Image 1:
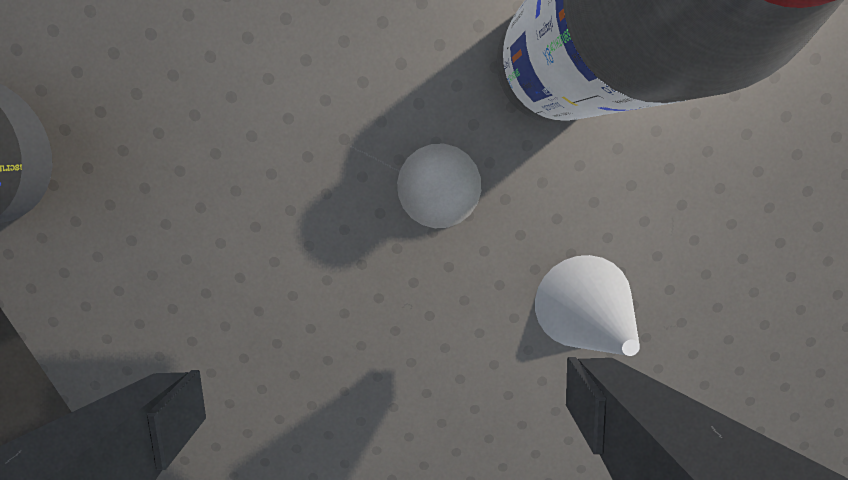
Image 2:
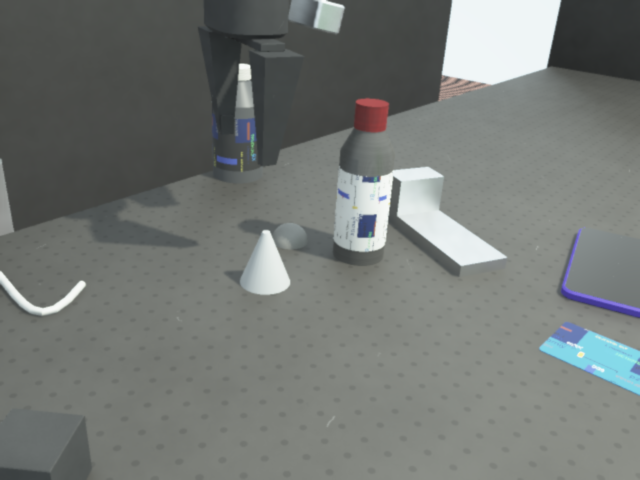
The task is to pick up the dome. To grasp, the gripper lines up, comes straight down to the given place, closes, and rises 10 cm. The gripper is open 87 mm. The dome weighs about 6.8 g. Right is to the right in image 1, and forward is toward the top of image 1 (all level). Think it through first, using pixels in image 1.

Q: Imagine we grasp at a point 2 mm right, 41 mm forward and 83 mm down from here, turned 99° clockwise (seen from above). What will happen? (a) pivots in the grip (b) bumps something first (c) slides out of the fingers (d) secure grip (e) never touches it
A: Open fingertips: [391, 289] and [416, 71]
Their height above the table: 10 mm
Way in: clear.
The fingers overlap it by 5 mm from their tips.
They meet a corner or a slope.
That's too steep for friction to hold.
Answer: c
